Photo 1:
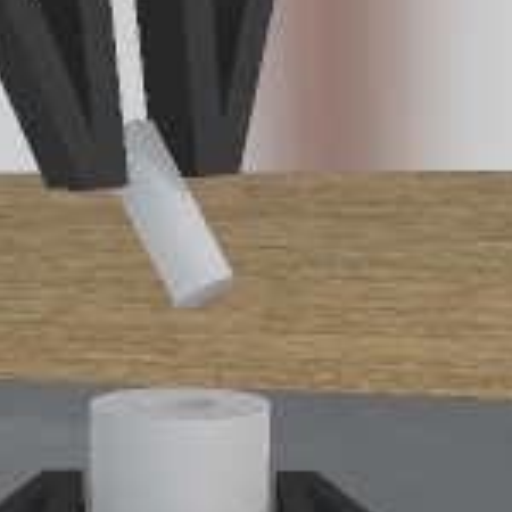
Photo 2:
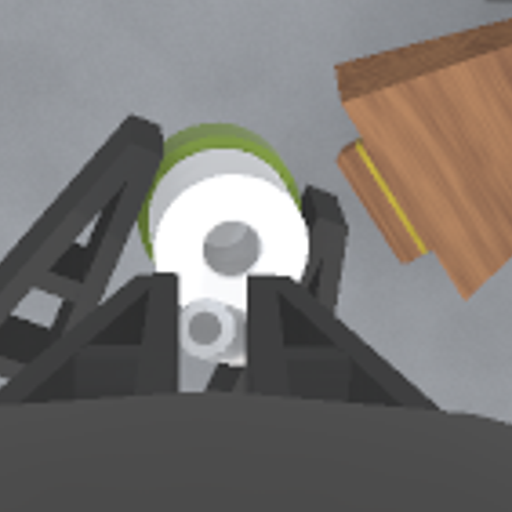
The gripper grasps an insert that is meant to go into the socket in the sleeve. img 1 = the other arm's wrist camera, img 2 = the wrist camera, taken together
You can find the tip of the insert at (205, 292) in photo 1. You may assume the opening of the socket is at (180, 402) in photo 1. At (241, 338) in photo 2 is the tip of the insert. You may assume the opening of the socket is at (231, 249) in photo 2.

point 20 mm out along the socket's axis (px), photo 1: (180, 222)
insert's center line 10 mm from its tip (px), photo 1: (162, 209)
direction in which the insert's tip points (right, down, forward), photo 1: [0.46, 0.89, -0.02]
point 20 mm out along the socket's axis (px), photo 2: (250, 303)
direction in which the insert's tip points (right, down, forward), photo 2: [0.19, 0.07, 0.98]
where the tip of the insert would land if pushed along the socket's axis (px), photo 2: (230, 301)
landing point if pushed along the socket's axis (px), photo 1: (204, 414)
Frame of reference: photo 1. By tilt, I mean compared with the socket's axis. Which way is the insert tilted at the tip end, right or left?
Right
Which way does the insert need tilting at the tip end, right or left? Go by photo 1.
Left
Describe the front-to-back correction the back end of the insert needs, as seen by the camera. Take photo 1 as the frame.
Leaning toward the camera
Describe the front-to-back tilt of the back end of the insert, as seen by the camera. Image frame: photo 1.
Leaning away from the camera
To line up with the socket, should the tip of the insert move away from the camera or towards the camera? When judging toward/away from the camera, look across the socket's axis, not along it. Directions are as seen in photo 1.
away
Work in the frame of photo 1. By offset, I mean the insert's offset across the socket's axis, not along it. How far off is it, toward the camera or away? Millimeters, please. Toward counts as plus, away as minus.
+6.8 mm
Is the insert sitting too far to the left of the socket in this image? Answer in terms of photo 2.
Yes
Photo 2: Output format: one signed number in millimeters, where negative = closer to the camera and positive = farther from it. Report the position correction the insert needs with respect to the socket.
-7.0
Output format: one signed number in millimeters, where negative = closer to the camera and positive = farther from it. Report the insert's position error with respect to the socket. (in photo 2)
7.0
